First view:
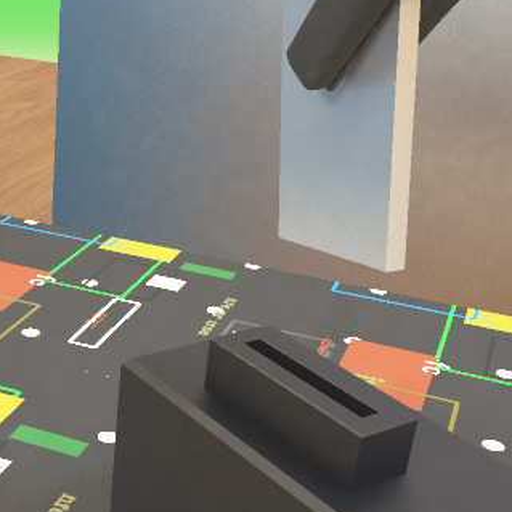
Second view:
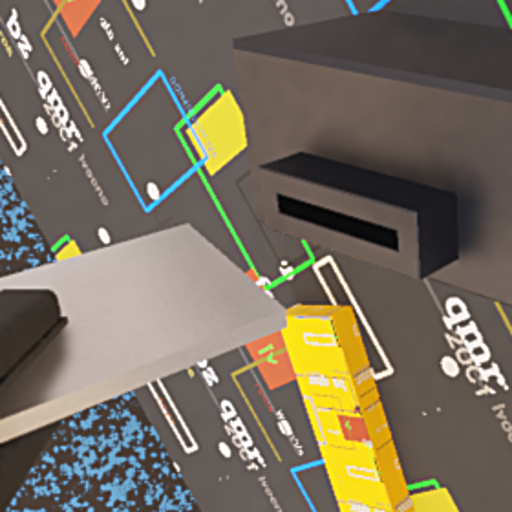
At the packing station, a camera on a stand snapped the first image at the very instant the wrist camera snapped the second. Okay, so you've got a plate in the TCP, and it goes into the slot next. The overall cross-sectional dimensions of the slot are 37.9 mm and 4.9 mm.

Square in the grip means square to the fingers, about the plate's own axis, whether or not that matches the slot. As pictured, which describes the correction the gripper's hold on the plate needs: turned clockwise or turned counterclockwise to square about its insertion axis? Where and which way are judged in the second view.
It needs to be turned counterclockwise.
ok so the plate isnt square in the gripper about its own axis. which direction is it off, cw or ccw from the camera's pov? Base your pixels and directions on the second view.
cw
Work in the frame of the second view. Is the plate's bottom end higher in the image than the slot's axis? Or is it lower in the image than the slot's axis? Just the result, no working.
lower
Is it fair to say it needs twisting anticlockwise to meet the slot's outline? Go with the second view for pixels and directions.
Yes
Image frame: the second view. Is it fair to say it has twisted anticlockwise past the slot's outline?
No
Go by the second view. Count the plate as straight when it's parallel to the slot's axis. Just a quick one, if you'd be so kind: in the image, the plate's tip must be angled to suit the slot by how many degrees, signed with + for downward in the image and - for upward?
-5°
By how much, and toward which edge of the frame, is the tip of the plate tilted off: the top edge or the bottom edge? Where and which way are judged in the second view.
5° toward the bottom edge
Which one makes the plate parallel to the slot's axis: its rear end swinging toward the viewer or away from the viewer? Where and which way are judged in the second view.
toward
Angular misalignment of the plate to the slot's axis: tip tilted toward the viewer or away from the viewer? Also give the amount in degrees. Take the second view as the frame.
toward, 9°
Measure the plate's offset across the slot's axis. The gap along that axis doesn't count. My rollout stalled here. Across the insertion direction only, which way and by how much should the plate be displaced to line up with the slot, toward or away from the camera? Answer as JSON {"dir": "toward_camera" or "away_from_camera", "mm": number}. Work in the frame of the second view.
{"dir": "away_from_camera", "mm": 2}
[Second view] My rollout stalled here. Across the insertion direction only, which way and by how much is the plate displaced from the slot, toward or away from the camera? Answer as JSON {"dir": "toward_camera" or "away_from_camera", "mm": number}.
{"dir": "toward_camera", "mm": 2}
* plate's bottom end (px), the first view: (336, 252)
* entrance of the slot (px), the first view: (307, 375)
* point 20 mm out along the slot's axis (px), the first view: (322, 290)
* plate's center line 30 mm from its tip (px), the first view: (342, 100)
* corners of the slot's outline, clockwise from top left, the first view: (243, 342), (260, 338), (379, 411), (362, 417)
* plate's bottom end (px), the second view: (235, 272)
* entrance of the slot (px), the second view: (334, 221)
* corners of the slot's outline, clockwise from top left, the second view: (275, 193), (397, 230), (398, 251), (278, 212)
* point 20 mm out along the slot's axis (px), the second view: (264, 251)
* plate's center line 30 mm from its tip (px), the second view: (80, 325)
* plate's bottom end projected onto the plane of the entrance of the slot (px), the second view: (342, 225)
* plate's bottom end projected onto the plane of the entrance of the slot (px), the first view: (314, 380)
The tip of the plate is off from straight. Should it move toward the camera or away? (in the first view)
away
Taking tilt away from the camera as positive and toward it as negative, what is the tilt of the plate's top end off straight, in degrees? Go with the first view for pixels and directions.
+7°
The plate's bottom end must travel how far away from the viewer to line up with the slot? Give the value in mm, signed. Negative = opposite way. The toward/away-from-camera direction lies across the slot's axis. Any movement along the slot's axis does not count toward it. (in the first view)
2
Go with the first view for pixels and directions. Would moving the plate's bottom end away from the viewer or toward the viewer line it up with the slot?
away
